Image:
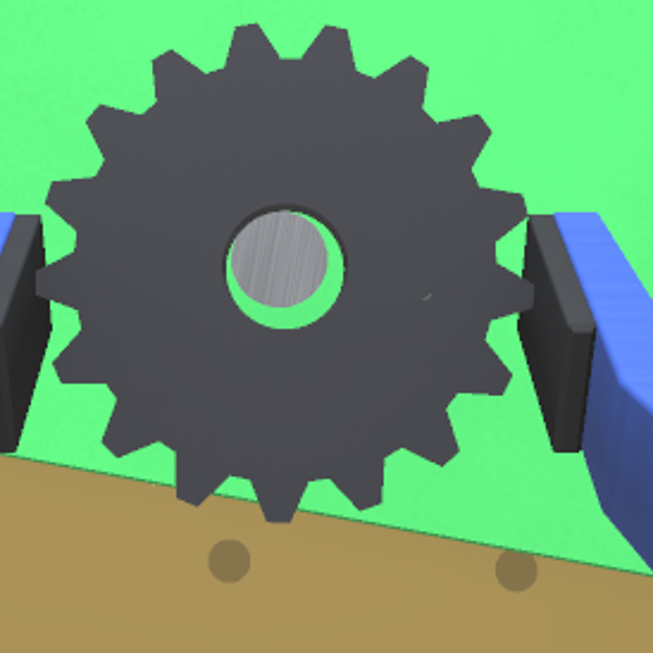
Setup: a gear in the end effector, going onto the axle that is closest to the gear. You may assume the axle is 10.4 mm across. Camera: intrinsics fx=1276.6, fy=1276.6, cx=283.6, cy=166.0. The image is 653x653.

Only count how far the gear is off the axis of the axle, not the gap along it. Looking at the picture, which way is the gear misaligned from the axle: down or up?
Down
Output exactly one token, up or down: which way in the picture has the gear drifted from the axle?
down
